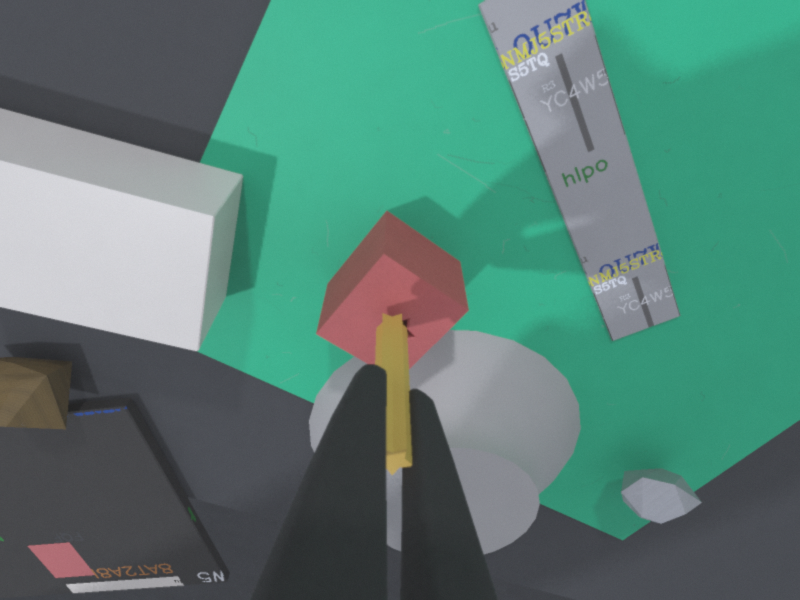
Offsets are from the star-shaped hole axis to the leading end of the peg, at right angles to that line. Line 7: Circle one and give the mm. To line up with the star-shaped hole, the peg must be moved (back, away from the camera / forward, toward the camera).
Back, away from the camera, 5 mm
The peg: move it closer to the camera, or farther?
Farther
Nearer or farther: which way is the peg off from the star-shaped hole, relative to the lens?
Nearer
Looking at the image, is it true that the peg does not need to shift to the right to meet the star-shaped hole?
No
